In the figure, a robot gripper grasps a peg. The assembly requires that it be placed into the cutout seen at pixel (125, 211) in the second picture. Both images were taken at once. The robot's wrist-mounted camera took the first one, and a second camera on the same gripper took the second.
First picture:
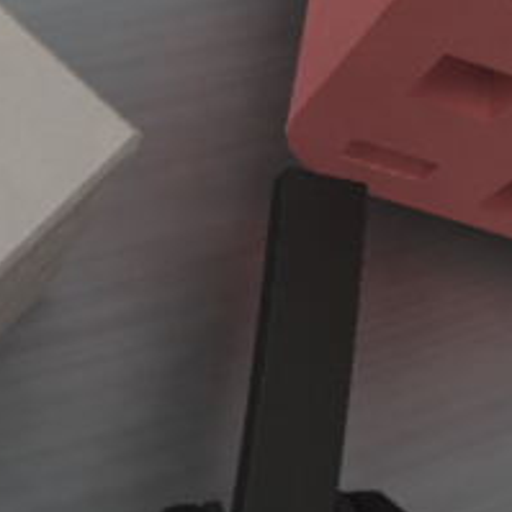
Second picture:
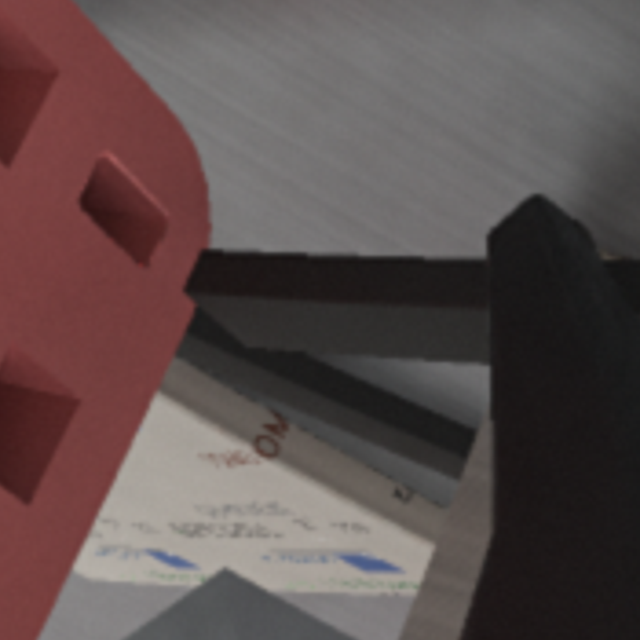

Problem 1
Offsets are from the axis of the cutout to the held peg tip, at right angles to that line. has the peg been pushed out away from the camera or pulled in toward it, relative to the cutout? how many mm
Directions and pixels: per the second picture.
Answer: pushed out away from the camera, 6.2 mm
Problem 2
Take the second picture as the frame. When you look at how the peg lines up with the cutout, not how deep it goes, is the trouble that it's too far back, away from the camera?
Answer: Yes
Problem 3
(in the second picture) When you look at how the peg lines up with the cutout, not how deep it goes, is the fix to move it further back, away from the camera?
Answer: No
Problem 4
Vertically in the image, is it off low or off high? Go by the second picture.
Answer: Low
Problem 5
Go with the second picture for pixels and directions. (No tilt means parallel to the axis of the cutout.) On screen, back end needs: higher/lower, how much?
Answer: Lower, 2°
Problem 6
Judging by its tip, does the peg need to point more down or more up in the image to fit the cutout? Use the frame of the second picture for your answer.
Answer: up
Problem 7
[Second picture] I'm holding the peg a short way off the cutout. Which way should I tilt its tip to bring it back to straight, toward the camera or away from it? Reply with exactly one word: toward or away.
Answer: toward
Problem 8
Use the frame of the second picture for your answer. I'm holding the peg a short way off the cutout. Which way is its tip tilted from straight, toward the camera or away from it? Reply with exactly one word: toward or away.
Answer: away
